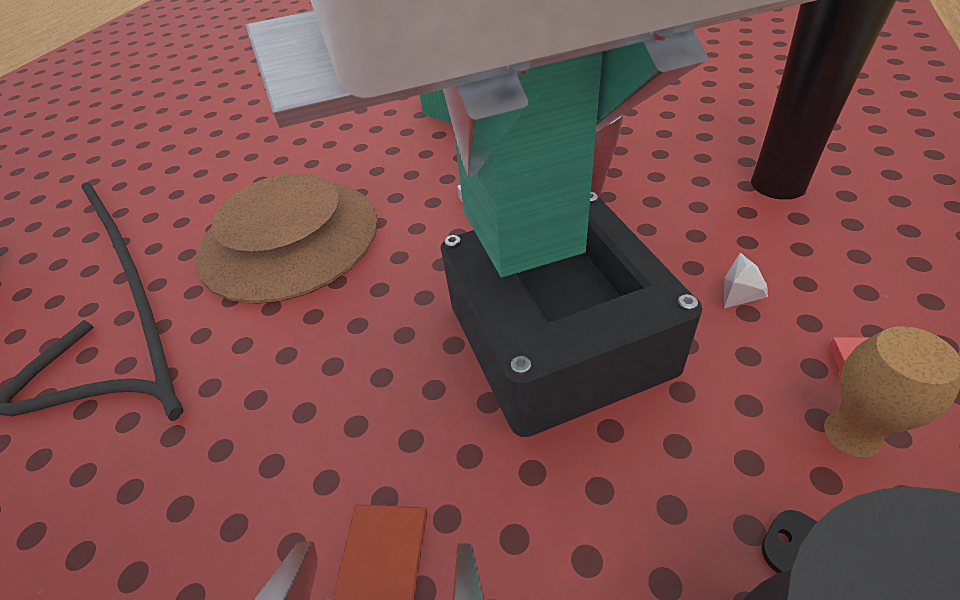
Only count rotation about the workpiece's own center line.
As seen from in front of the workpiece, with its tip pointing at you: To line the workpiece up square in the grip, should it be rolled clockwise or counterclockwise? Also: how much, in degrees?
Clockwise, 2°
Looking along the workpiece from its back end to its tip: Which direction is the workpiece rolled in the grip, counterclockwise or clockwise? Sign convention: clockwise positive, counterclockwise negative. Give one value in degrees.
2
